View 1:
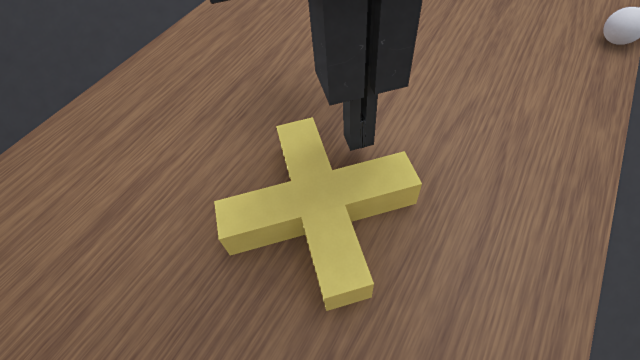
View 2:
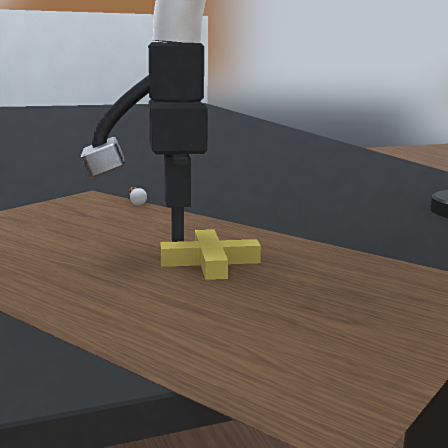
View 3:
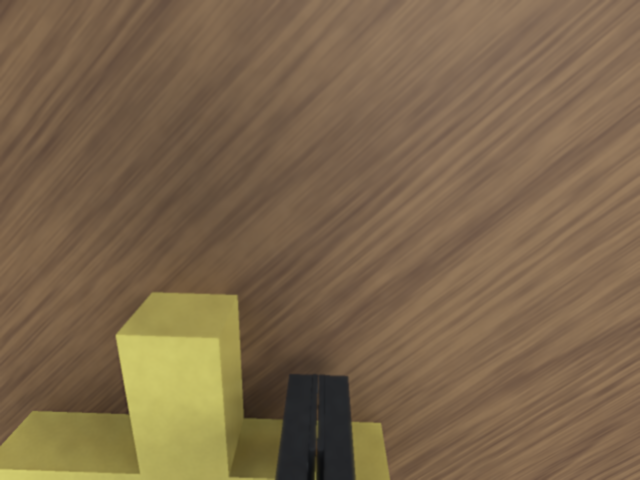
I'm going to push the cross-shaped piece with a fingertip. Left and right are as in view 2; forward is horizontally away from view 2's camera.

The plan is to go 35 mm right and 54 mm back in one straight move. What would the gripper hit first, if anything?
The cross-shaped piece
